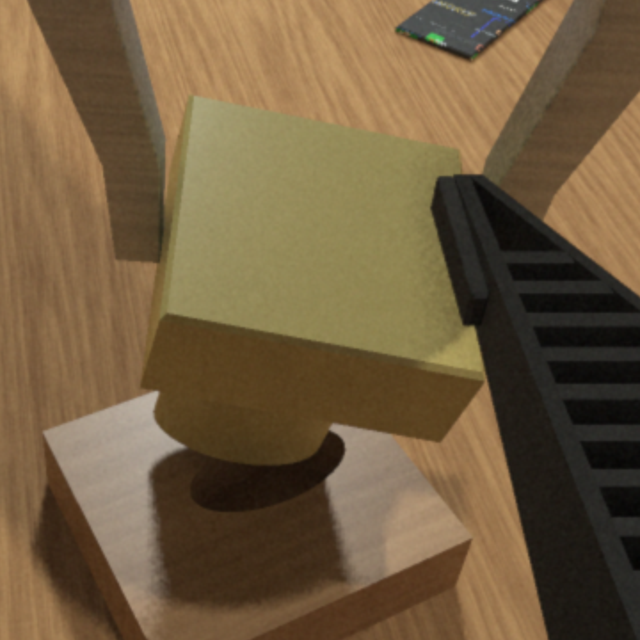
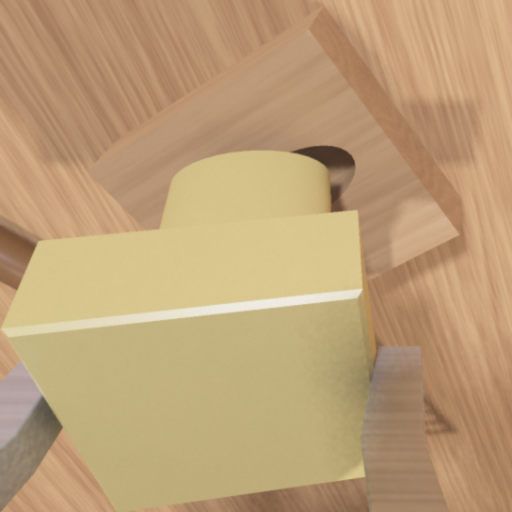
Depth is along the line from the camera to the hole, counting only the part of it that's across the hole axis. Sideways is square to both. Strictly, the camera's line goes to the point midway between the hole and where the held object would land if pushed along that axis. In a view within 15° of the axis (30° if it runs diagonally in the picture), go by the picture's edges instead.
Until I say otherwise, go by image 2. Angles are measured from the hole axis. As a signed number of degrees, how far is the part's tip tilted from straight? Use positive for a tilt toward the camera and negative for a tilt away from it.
+2°
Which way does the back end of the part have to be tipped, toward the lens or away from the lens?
Toward the lens
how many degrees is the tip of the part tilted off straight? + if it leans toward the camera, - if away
+2°
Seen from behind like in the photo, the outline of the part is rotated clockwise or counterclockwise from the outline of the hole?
clockwise
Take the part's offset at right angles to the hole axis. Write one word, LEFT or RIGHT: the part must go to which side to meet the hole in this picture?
RIGHT
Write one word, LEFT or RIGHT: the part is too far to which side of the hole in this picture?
LEFT
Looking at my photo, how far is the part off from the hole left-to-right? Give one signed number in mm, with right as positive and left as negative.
-10.1 mm
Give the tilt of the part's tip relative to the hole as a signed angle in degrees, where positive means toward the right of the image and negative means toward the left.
-12°
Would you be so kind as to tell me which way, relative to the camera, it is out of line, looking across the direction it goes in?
Toward the camera
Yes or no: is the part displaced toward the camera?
Yes
